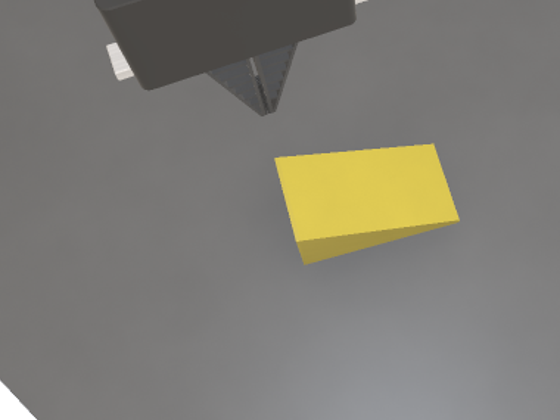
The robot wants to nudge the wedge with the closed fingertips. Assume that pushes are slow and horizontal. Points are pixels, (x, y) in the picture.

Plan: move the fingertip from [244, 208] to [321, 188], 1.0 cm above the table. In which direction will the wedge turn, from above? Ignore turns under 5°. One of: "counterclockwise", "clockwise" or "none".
clockwise
